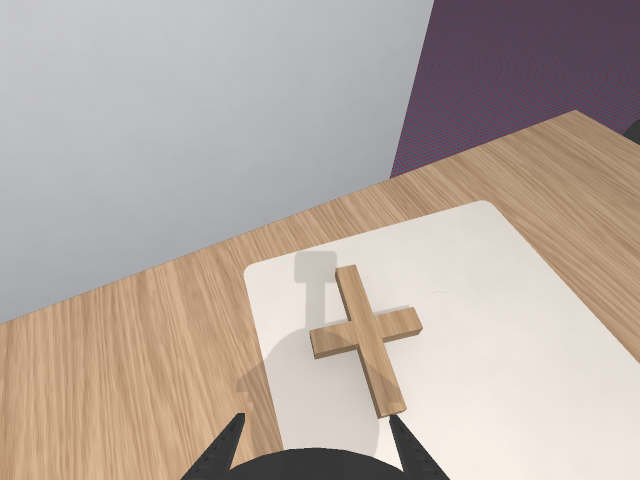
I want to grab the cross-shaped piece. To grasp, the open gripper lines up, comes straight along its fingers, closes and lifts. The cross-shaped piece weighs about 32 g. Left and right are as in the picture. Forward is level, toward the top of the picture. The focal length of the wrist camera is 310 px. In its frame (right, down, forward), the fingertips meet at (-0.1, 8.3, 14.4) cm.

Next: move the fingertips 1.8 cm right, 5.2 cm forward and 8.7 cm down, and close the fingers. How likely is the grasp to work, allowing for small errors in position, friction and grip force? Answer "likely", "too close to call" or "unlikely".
unlikely

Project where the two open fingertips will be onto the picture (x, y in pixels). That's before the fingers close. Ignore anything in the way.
(298, 357) and (383, 358)

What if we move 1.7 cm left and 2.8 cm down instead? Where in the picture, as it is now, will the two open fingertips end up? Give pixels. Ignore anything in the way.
(222, 424) and (347, 425)

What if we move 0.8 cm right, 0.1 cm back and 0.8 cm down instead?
(264, 422) and (402, 423)

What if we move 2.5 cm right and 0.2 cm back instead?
(299, 421) and (444, 423)

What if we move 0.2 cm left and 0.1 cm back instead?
(241, 419) and (385, 421)

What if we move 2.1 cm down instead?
(252, 422) and (381, 424)

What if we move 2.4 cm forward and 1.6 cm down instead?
(256, 371) and (378, 373)

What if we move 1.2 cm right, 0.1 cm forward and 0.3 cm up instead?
(270, 414) and (416, 416)
